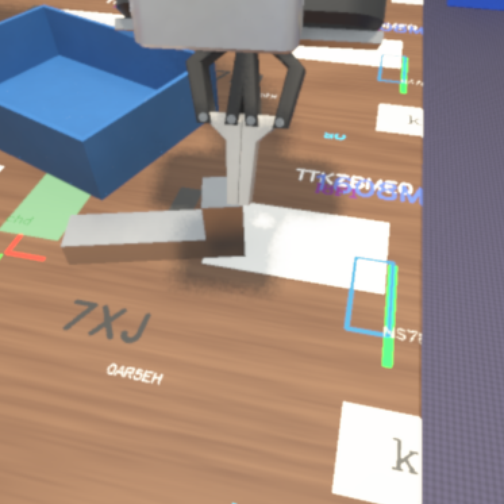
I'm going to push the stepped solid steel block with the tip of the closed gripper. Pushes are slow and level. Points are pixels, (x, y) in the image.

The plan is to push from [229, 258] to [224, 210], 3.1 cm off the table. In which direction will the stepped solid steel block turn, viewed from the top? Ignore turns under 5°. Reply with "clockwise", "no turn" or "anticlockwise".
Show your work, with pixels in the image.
In the image, it goes mostly up.
The center of mass is at [173, 229]. Projected to the push's height, it's at [169, 210].
The push's line passes right of the center of mass.
Pushing up, right of the center of mass, turns it counterclockwise.
Answer: anticlockwise
